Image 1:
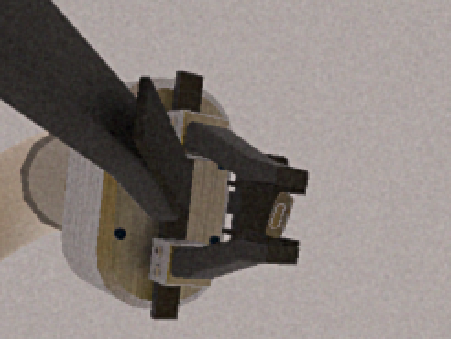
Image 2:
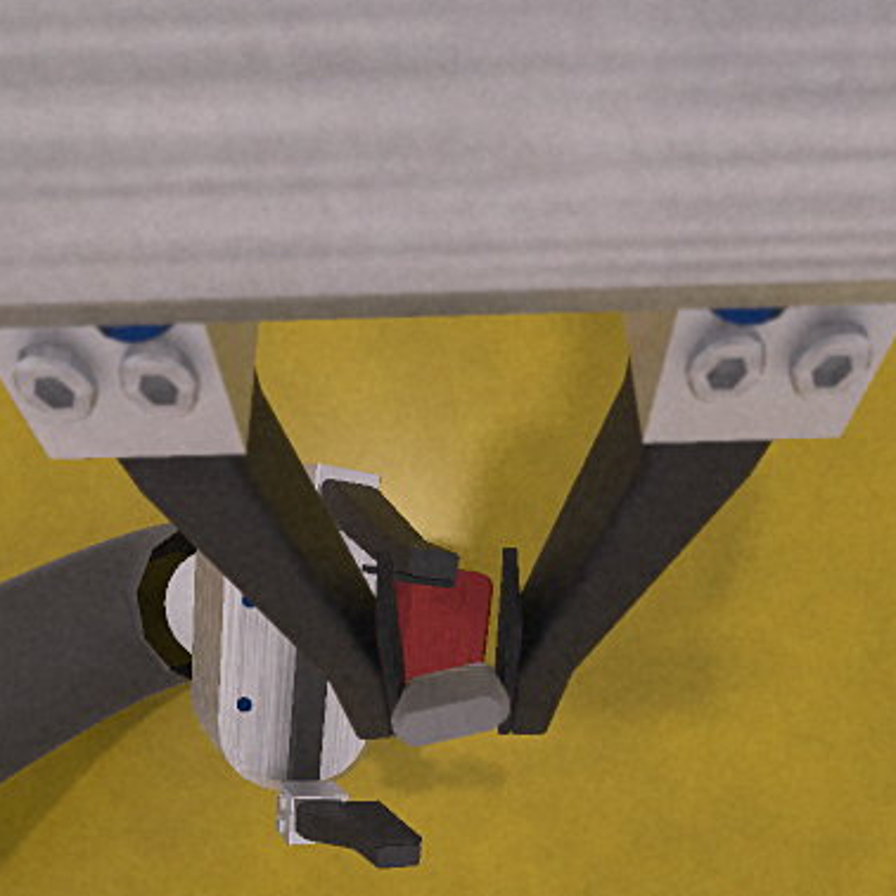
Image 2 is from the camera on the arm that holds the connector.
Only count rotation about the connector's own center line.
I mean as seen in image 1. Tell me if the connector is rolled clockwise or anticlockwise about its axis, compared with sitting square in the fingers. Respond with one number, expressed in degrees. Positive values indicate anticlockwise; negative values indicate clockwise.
-11

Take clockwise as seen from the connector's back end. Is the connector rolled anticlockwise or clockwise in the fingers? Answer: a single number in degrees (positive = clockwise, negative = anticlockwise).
-11

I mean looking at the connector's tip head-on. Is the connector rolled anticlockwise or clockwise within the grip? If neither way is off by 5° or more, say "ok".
Clockwise

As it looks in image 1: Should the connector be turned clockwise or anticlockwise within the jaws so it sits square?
Anticlockwise
